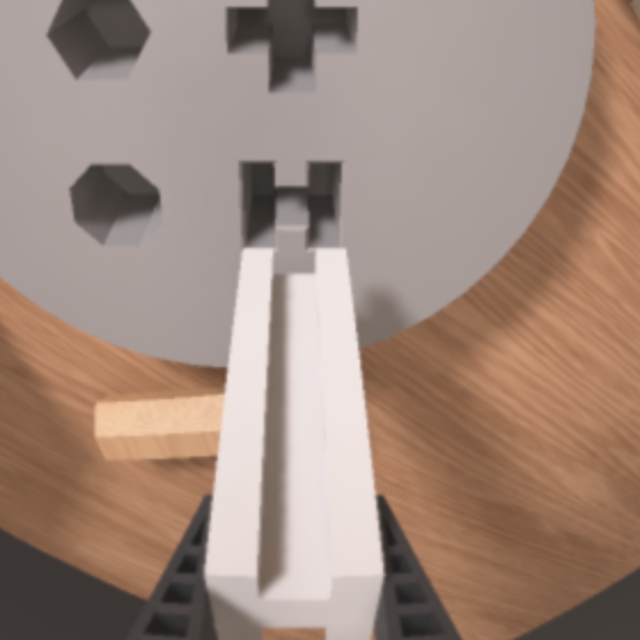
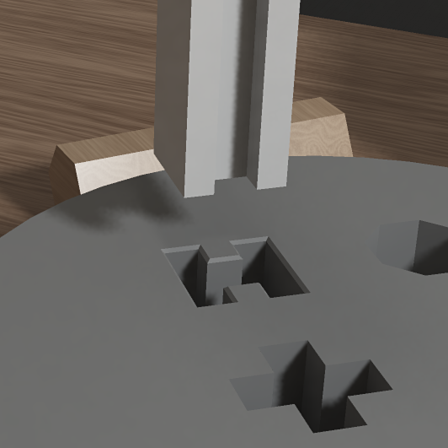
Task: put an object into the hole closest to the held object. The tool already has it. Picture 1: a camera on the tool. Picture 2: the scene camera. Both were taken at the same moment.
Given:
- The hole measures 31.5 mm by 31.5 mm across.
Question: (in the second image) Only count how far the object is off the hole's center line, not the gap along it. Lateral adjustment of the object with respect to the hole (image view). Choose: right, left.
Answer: Right
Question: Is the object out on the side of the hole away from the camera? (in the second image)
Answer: Yes
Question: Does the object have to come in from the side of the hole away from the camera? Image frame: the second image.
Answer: Yes
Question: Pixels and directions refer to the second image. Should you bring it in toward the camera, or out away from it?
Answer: In toward the camera
